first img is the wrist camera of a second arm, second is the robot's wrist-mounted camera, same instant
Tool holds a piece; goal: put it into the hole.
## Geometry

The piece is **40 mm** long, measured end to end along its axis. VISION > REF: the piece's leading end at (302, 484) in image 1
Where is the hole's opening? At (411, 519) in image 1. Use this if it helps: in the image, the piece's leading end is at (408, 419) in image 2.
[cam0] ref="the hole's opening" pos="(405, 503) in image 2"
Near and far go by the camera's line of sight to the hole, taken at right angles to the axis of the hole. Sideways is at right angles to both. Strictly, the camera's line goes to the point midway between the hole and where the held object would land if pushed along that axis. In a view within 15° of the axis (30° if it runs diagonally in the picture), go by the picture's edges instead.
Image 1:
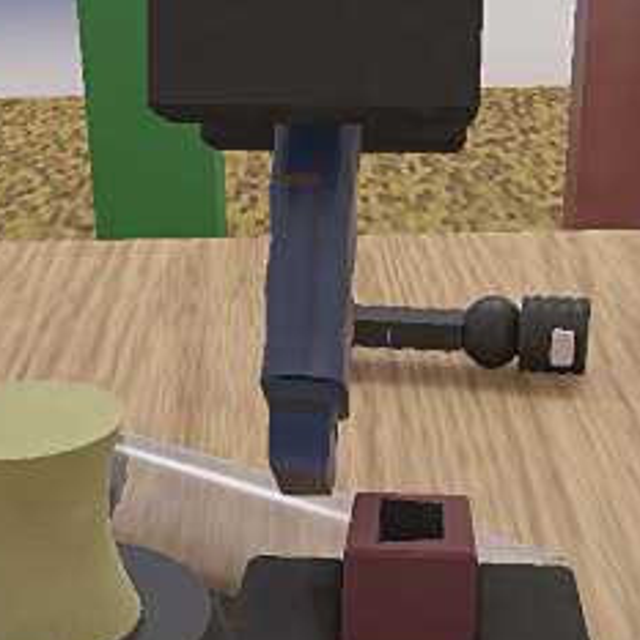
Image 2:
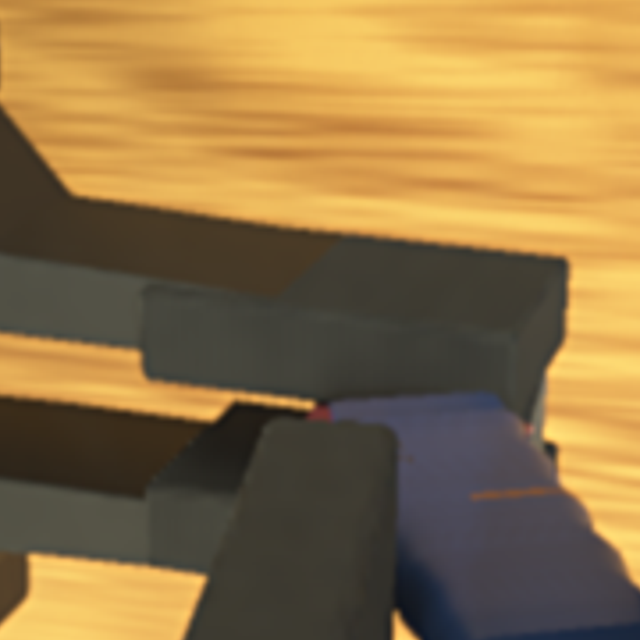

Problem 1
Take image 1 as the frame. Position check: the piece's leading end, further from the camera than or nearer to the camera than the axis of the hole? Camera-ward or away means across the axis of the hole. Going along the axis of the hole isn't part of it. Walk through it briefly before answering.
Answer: Image 1: tip at (302, 484), hole at (411, 519)
Image 2: tip at (408, 419), hole at (405, 503)
Let g be the gap along the axis, d the offset away from image 1's camera, and s the offset to the right in image 1
s ≈ -8.2 mm
In image 1 it looks 2.4 mm out along the axis: 0.97 g + 0.24 d + 0.01 s = 2.4
In image 2 it looks -2.2 mm across the axis (right is positive): 0.94 d + 0.34 s = -2.2
Solving: g = 2.4 mm, d = 0.6 mm
Answer: Further

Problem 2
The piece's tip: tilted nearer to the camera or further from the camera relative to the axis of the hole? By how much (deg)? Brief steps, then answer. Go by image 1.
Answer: If it were straight, the piece would be seen about 77° from end-on
It's seen about 100° from end-on
Its tail end leans 100 - 77 = 23° further from the camera, so its tip points nearer to the camera
Answer: Nearer, 23°

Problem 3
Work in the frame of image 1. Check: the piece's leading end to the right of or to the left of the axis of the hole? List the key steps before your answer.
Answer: Tip at (302, 484), hole at (411, 519)
Gap along the axis ≈ 2.4 mm
Pushed straight in, it lands at (302, 515)
Its miss has a component of 108.8 px to the left
Scale that way ≈ 13.25 px/mm
Offset = 108.8 / 13.25 = 8.2 mm
Answer: Left
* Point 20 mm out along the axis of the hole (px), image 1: (420, 250)
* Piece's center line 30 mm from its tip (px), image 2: (517, 597)
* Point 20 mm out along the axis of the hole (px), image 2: (360, 618)
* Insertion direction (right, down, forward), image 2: [0.15, -0.39, 0.91]
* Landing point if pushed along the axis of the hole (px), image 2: (413, 408)

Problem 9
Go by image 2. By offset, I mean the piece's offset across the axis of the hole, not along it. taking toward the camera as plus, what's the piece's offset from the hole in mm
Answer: +7.9 mm

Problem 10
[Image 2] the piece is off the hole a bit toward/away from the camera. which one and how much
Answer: toward, 7.9 mm
